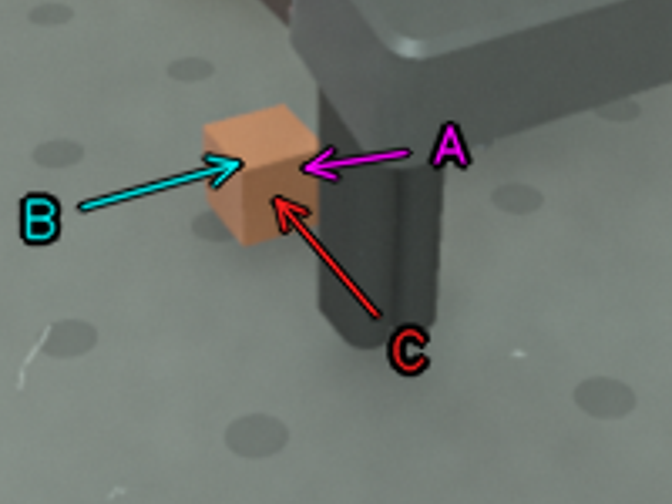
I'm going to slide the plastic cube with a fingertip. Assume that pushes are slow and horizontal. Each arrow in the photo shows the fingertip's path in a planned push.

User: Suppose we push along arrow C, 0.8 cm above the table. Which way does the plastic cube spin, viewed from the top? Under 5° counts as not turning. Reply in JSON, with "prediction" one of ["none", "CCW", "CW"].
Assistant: {"prediction": "none"}
